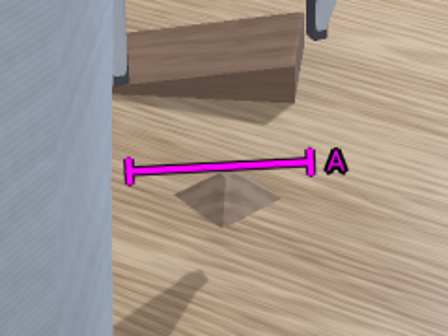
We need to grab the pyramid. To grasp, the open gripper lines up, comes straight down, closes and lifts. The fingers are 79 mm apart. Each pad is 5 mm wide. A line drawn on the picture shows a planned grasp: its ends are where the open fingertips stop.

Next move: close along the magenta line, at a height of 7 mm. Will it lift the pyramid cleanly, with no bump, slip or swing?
No
